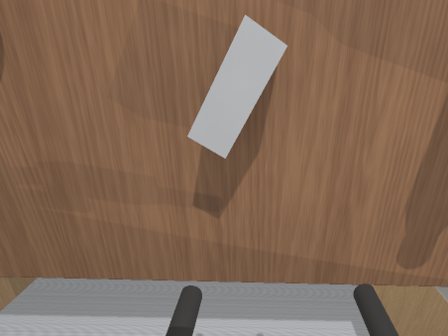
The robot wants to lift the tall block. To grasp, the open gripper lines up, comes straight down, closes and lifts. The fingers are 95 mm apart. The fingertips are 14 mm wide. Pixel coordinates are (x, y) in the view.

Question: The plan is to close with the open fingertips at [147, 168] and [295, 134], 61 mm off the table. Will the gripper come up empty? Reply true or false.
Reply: true
